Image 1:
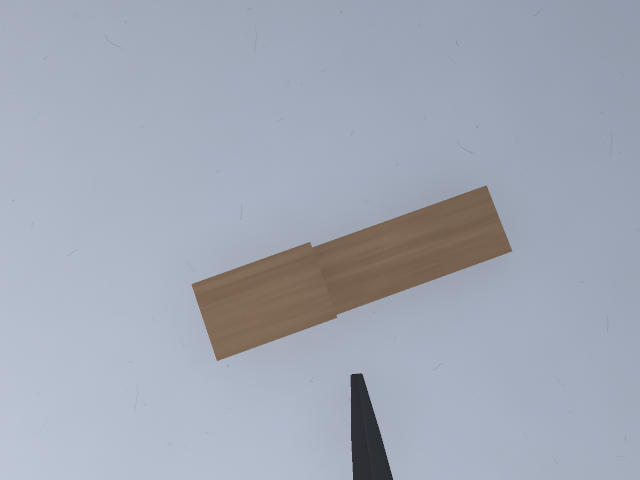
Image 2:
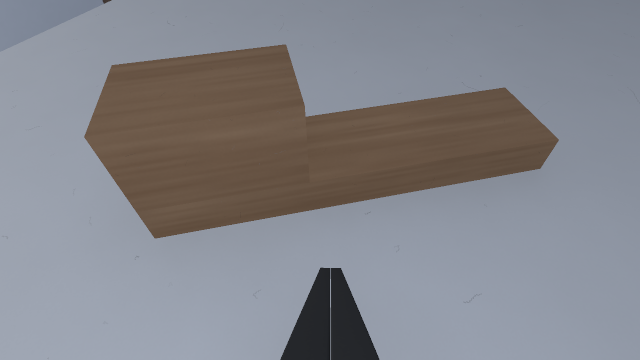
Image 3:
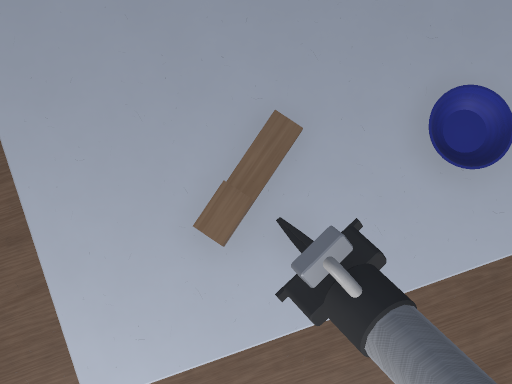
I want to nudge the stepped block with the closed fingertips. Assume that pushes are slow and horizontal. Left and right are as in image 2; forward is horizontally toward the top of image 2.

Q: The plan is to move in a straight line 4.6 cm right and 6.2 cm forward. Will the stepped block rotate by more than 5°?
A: Yes.
